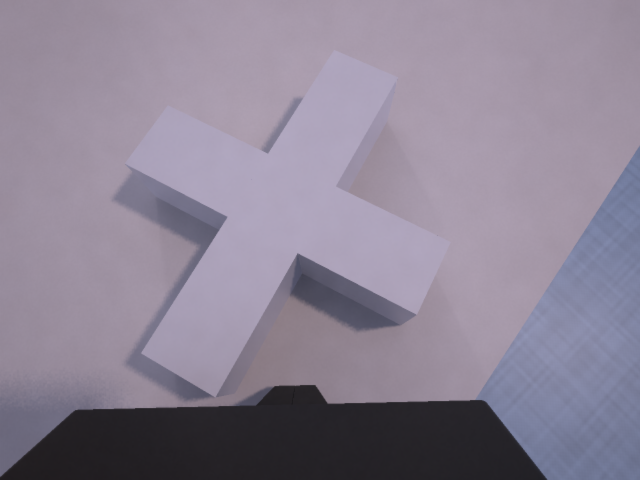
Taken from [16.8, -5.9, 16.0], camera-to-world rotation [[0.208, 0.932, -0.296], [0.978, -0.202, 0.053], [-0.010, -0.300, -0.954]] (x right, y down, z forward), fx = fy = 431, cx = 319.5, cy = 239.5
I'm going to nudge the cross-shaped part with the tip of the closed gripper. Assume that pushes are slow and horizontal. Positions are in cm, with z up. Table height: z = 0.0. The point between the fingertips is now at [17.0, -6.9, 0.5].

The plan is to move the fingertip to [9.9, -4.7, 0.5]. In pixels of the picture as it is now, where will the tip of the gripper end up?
[315, 190]

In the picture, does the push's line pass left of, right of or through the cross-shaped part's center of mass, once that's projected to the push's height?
Right of it

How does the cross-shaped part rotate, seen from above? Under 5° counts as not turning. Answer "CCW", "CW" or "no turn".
CCW

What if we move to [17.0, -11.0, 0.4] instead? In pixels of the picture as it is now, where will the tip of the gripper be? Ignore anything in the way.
[175, 418]

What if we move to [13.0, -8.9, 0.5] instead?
[220, 289]
